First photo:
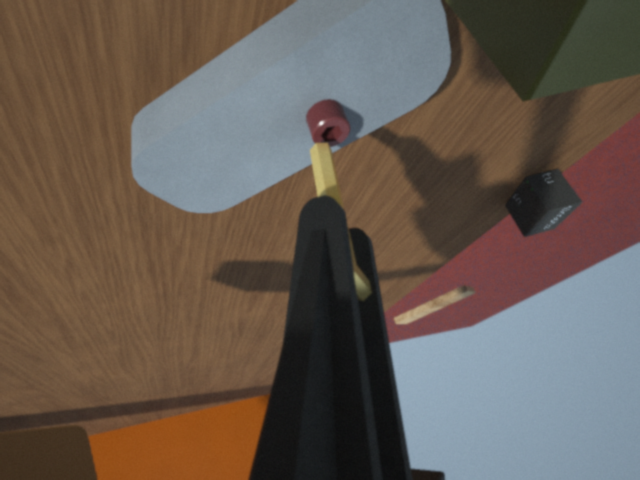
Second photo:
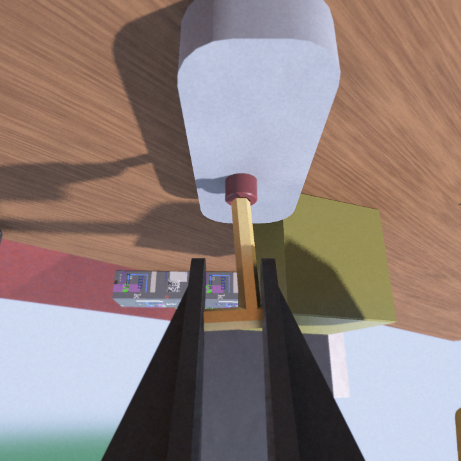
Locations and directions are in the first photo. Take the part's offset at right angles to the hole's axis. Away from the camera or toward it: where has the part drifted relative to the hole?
Away from it
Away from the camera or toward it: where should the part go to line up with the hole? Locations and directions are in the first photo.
Toward it
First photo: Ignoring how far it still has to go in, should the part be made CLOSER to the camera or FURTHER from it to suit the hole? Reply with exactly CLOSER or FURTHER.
CLOSER
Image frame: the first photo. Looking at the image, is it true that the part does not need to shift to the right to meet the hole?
No
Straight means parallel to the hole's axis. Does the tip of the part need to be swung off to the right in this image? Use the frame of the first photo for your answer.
No.
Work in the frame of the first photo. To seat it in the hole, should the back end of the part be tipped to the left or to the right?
right
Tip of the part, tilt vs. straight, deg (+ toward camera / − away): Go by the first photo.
-3.0°
